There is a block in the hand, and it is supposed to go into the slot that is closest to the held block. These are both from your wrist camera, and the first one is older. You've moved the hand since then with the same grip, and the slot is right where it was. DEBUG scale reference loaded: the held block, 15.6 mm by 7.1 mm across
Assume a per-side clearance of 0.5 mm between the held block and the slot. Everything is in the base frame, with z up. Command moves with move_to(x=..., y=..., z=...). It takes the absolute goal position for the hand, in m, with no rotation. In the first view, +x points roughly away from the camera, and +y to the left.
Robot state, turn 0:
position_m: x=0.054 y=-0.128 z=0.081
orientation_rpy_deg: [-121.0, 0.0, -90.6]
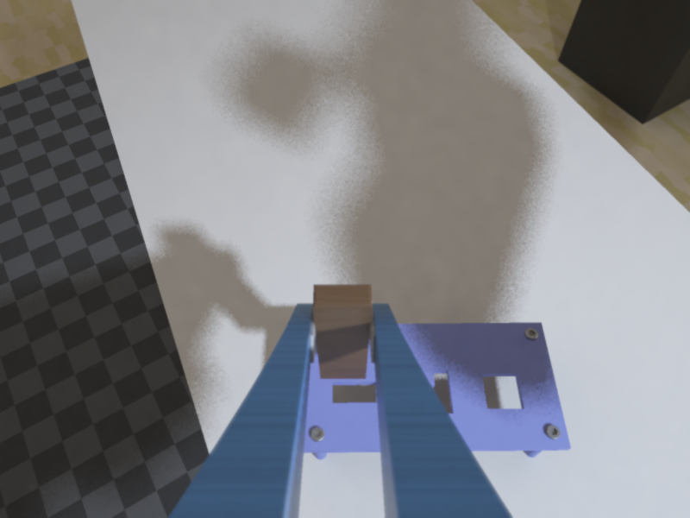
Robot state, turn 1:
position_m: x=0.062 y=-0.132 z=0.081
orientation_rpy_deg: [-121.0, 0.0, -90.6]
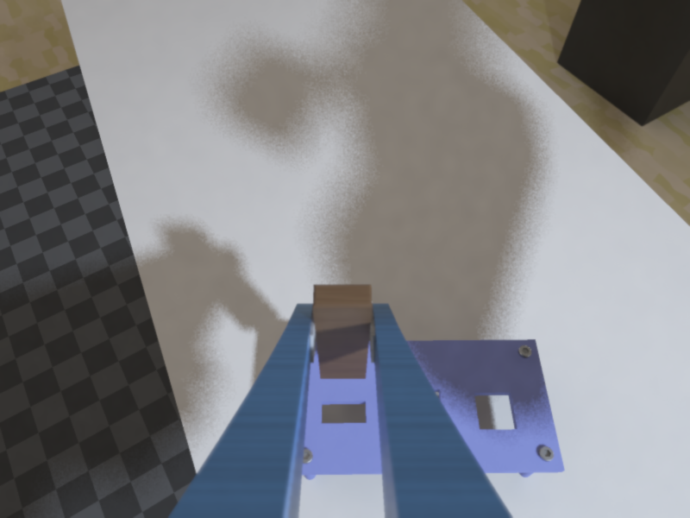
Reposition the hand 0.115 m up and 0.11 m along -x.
move_to(x=-0.048, y=-0.132, z=0.196)
